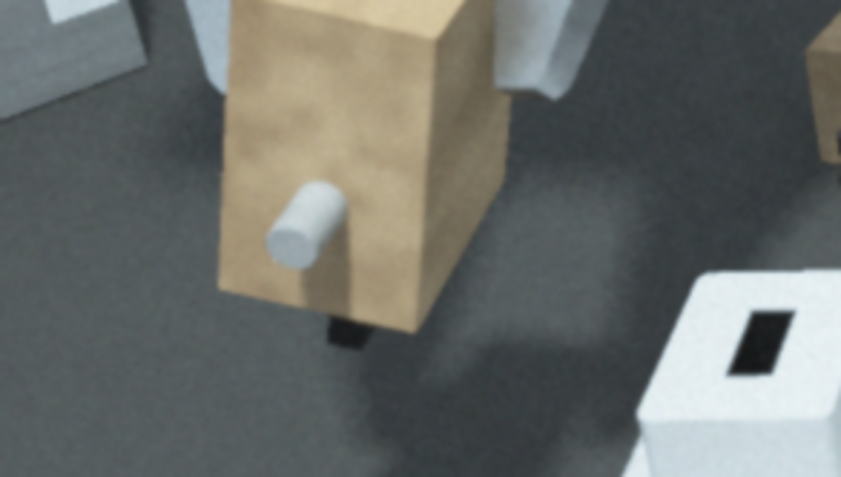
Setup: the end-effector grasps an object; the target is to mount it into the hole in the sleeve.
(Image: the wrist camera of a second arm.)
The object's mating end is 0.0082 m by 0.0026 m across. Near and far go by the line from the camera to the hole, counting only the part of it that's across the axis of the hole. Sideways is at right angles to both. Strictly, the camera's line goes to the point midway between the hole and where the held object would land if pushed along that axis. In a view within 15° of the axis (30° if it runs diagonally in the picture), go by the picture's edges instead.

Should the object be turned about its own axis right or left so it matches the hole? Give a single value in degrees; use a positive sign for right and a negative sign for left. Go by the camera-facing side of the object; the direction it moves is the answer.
0
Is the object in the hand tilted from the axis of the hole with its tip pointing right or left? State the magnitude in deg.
14° left
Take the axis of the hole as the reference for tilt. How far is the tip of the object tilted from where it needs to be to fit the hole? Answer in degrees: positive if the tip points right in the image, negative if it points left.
-14°
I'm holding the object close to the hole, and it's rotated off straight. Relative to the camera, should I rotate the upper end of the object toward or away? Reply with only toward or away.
away
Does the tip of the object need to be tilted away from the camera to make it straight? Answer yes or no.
no
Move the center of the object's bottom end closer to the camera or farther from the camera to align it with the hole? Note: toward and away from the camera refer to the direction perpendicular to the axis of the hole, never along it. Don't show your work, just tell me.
closer
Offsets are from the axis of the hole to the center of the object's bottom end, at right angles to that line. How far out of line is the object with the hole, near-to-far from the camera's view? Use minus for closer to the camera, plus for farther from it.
+15.5 mm
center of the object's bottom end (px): (363, 318)
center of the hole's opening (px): (761, 342)
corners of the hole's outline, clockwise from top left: (751, 309), (798, 308), (772, 376), (723, 377)
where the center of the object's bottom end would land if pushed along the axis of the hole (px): (365, 325)
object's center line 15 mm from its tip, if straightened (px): (318, 151)
